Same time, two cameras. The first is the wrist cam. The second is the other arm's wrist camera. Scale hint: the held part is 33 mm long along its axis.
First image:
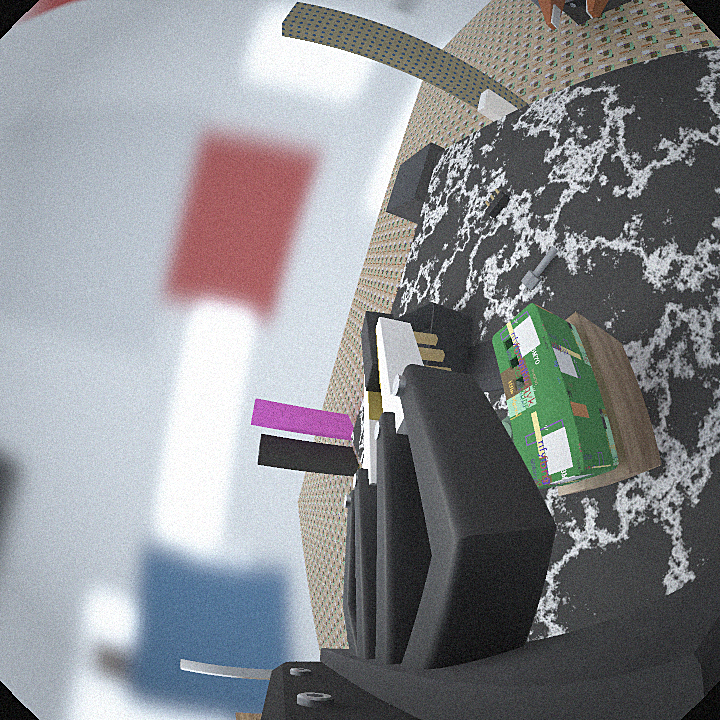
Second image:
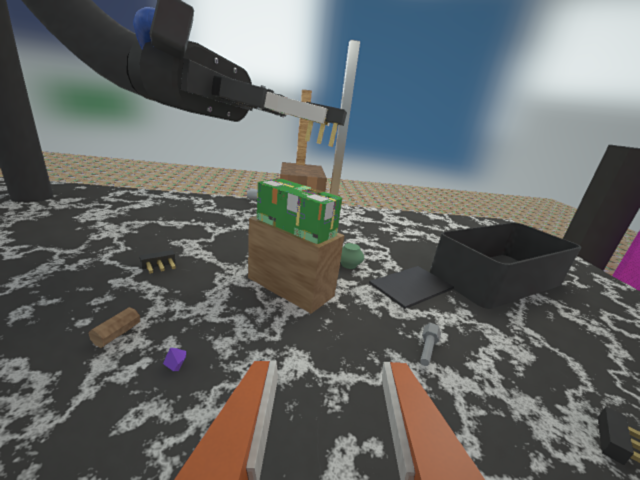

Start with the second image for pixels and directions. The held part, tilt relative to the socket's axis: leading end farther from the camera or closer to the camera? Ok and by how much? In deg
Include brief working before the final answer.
If it were straight, the held part would be seen about 83° from end-on
It's seen about 93° from end-on
Its rear end leans 93 - 83 = 10° farther from the camera, so its leading end points closer to the camera
Final answer: 10° closer
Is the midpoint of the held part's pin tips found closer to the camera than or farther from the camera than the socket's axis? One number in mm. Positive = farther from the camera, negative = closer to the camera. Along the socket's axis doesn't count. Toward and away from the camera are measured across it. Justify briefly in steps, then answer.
The second image: leading end at [318, 143], socket at [318, 193]
The first image: leading end at [442, 355], socket at [513, 362]
Let g be the gap along the axis, d the offset away from the second image's camera, and s the offset to the right in the second image
s ≈ -5.5 mm
In the second image it looks 47.0 mm out along the axis: 0.96 g + 0.27 d = 47.0
In the first image it looks 6.2 mm across the axis (down is positive): 0.98 d - 0.22 s = 6.2
Solving: g = 47.5 mm, d = 5.1 mm
Final answer: 5.1
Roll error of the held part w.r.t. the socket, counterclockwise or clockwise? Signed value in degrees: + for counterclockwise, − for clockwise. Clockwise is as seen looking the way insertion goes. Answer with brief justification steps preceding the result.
Across its leading end, its midline runs from [305, 140] to [332, 146]
Matched to the socket, that would run from [307, 141] to [330, 146]
So it's rolled about 20° counterclockwise
Final answer: 20
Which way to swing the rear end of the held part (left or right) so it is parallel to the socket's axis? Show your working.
Leading end at [318, 143]
30 mm back along its center line: [326, 110]
If it were straight, that would be at [322, 109]
The difference has a component of 3.9 px right
At about 1.08 px/mm, that's 3.9 / 1.08 = 3.6 mm
Its rear end leans asin(3.6 / 30) = 7° that way, so its leading end points left
Final answer: Left
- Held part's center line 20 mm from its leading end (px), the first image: [397, 350]
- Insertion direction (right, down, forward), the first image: [0.93, 0.20, 0.30]
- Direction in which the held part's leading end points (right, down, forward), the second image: [-0.23, 0.94, 0.26]
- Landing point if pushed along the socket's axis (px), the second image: [313, 191]
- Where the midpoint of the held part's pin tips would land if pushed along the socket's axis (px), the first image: [515, 375]
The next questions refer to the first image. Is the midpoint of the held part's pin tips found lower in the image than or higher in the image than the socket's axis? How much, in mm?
6.4 mm lower
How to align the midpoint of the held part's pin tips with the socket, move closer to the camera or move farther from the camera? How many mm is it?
4.0 mm farther
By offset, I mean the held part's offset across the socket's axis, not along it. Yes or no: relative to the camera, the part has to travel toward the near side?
No
